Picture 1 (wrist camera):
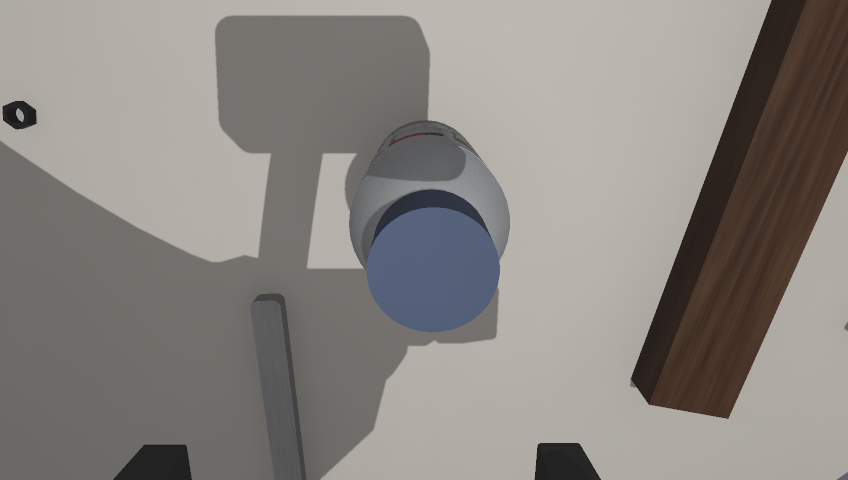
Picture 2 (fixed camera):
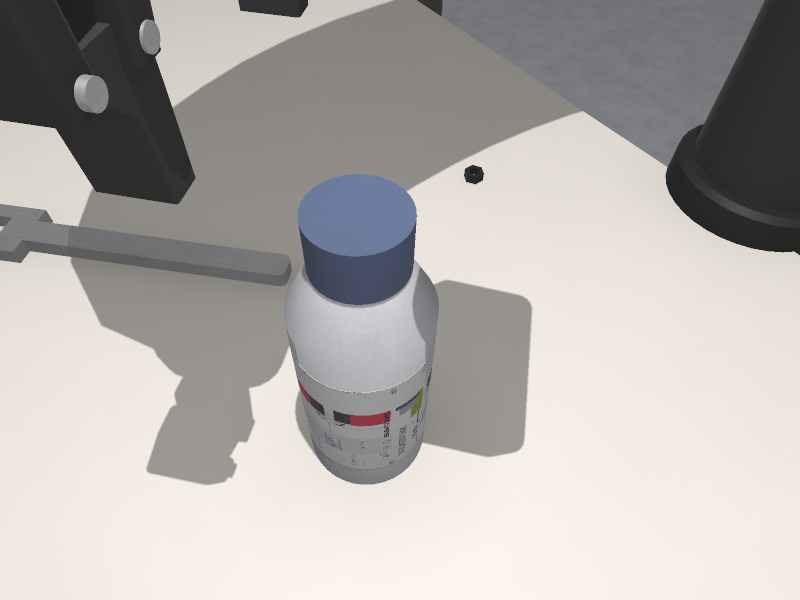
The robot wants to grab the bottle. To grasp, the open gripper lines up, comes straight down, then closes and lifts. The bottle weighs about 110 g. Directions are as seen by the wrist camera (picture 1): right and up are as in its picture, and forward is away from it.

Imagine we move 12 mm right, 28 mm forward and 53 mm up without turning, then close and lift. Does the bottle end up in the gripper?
Yes.

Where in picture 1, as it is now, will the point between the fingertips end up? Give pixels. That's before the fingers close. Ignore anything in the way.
[426, 209]
